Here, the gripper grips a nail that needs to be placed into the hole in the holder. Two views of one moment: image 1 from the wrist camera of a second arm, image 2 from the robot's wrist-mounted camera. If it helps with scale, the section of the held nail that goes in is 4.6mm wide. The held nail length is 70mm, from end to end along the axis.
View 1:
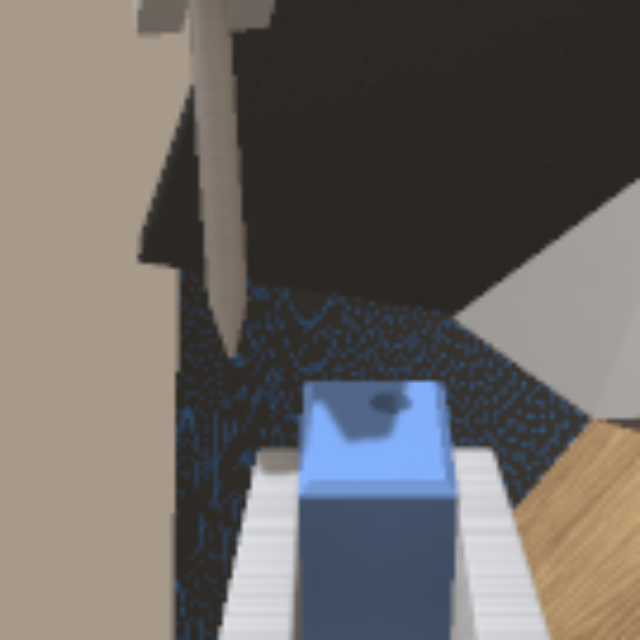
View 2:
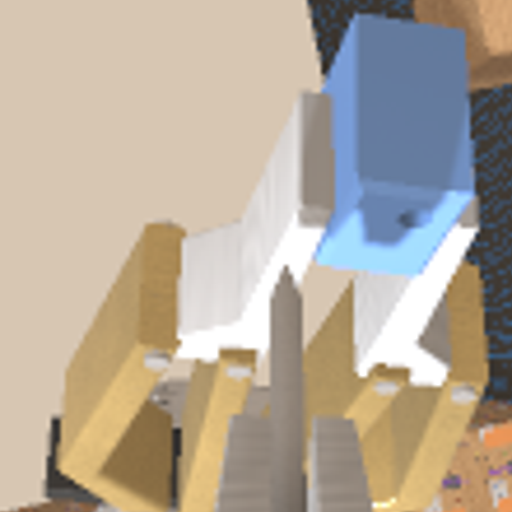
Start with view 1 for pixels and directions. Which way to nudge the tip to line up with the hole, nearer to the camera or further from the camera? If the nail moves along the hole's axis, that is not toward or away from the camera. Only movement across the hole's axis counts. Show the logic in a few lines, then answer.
View 1: tip at (231, 356), hole at (391, 402)
View 2: tip at (285, 266), hole at (415, 219)
Let g be the gap along the axis, d the offset away from view 1's camera, and s the offset to the right in view 1
s ≈ -19.0 mm
In view 1 it looks 5.0 mm out along the axis: 0.86 g + 0.51 d + 0.03 s = 5.0
In view 2 it looks 6.0 mm out along the axis: 0.85 g - 0.49 d + 0.16 s = 6.0
Solving: g = 8.6 mm, d = -3.6 mm
Answer: further
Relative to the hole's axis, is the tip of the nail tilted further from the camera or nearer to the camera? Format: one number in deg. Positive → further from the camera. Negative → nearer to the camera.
-17
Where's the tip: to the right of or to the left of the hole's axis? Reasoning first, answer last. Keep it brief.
Tip at (231, 356), hole at (391, 402)
Gap along the axis ≈ 8.6 mm
Pushed straight in, it lands at (234, 418)
Its miss has a component of 156.7 px to the left
Scale that way ≈ 8.25 px/mm
Offset = 156.7 / 8.25 = 19.0 mm
Answer: left
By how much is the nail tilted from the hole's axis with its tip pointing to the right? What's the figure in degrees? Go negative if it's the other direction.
2
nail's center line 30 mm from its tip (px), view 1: (214, 97)
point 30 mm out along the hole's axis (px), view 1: (396, 173)
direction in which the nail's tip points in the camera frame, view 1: [0.05, 0.97, 0.22]
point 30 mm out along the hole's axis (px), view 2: (421, 403)
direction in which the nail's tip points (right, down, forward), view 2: [0.00, -0.71, 0.70]
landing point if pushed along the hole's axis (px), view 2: (286, 216)
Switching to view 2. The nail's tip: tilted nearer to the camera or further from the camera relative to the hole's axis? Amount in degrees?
further, 17°
